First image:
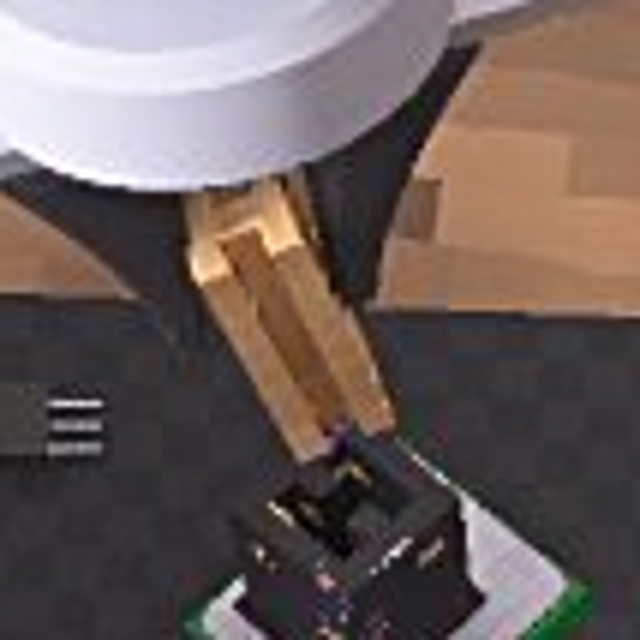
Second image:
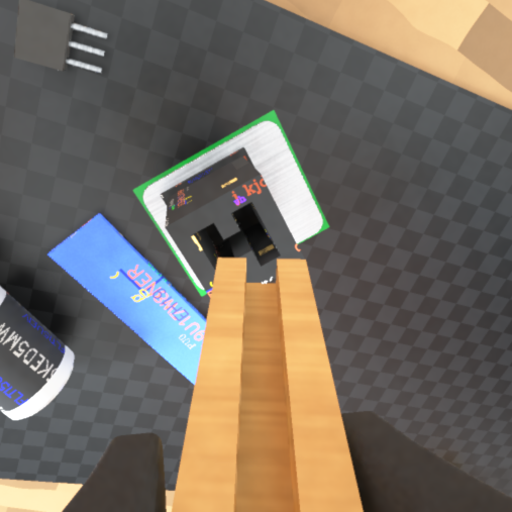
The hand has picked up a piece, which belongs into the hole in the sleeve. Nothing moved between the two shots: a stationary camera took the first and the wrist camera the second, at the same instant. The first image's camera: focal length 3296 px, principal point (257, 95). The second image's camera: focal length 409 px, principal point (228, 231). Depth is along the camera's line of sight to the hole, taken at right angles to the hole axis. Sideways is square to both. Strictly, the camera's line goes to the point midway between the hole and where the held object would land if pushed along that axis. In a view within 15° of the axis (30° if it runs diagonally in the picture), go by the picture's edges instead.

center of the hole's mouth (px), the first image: (344, 500)
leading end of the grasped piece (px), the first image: (333, 402)
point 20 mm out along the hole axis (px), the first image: (334, 439)
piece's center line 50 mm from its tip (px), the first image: (263, 270)
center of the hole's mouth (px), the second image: (237, 245)
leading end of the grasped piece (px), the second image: (260, 293)
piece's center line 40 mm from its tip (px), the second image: (263, 465)
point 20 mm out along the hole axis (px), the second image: (249, 274)
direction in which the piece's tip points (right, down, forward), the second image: [0.06, -0.41, 0.91]
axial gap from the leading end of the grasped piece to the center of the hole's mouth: 31 mm
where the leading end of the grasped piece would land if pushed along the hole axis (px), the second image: (240, 244)
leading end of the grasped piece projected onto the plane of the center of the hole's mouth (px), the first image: (347, 498)

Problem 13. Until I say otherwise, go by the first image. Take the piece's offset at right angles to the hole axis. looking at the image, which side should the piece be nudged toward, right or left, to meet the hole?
left

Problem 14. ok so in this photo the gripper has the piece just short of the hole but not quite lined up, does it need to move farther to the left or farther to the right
farther to the left

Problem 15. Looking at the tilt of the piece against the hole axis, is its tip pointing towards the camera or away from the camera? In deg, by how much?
away, 7°

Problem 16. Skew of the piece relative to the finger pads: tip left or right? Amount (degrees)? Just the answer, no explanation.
right, 10°

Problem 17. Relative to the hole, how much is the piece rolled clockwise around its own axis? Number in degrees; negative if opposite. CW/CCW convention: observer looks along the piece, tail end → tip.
28
